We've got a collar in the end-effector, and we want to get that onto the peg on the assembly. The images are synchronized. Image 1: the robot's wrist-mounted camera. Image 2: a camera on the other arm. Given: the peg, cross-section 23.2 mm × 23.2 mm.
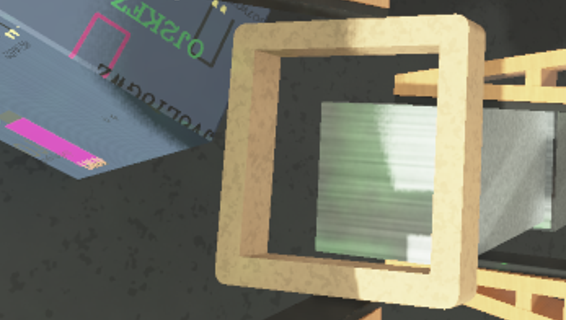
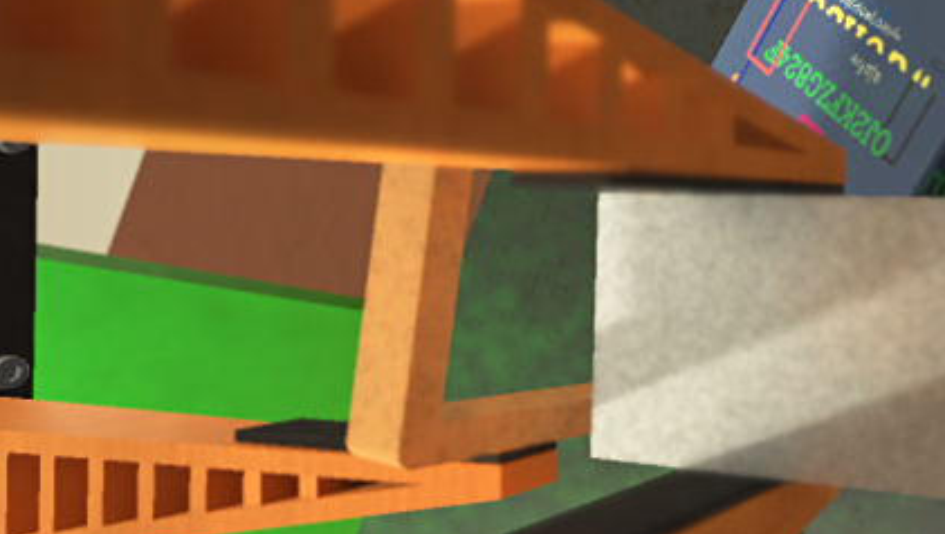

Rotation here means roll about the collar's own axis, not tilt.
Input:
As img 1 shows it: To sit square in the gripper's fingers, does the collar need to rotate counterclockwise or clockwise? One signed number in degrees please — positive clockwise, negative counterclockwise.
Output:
+2
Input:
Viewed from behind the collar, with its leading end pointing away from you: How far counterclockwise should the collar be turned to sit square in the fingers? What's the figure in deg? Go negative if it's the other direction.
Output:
-2
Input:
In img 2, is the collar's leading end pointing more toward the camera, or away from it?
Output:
toward
